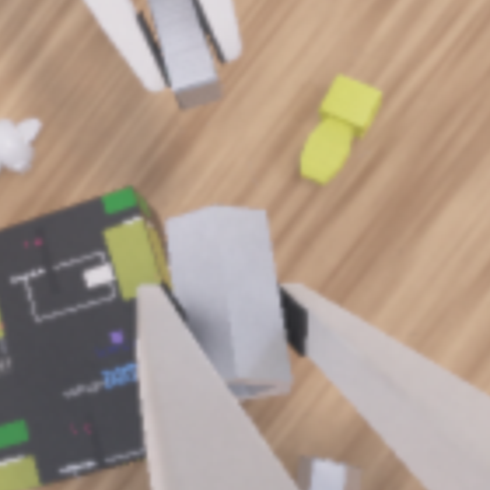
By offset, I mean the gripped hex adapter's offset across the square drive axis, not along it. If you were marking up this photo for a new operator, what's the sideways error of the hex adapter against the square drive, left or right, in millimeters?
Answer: Left, 4 mm
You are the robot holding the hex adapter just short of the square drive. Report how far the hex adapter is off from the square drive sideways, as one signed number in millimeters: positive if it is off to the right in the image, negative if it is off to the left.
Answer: -4 mm
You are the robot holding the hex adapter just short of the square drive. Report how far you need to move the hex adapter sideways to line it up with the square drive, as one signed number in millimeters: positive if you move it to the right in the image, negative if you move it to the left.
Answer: +4 mm
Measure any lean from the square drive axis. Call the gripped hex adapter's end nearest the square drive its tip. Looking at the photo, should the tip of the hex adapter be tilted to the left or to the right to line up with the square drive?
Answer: To the left.
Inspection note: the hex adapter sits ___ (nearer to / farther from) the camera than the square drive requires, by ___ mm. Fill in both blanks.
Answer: Nearer to, 9 mm
